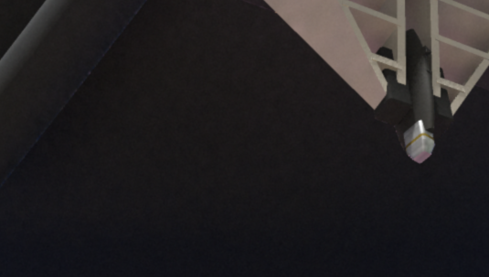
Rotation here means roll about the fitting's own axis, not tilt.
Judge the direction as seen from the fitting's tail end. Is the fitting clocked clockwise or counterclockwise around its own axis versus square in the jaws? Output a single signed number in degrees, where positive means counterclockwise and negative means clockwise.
12
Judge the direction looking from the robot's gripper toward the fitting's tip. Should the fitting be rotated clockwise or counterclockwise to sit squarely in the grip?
clockwise
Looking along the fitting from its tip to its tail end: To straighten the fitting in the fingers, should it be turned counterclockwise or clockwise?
counterclockwise
